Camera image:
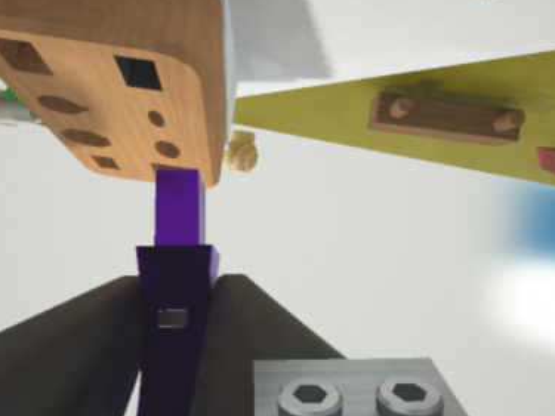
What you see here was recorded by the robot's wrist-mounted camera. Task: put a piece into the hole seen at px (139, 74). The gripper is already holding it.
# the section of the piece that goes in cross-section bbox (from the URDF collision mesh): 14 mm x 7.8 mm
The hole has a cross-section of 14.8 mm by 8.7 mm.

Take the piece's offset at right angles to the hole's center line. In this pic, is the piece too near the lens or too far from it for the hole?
Too near
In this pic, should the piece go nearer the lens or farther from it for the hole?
Farther
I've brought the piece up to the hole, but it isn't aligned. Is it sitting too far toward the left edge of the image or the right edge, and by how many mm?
The right edge, 12.4 mm
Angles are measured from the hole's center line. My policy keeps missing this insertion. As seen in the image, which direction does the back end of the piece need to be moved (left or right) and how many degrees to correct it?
Left, 8.9 degrees
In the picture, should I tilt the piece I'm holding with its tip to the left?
No
